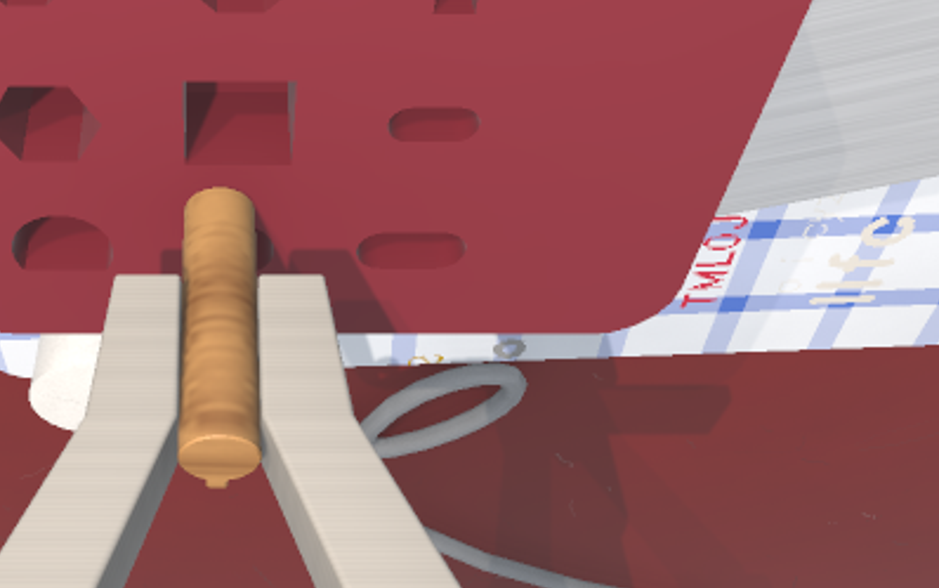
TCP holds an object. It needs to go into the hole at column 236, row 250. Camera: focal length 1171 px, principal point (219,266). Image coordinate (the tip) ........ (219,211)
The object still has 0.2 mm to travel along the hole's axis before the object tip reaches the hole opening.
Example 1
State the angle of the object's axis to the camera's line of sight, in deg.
46
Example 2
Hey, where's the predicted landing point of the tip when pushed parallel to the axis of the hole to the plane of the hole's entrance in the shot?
(219,210)
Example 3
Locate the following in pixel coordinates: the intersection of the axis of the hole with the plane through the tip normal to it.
(236,252)
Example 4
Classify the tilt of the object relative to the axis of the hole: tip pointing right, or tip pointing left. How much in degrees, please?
0°
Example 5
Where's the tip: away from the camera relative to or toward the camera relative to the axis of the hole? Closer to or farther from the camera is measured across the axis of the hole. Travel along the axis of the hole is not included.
toward
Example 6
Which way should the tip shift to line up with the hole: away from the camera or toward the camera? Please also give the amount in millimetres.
7 mm away
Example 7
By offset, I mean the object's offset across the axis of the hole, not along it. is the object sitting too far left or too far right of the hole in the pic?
too far left
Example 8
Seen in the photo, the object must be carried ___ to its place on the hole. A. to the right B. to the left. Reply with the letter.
A
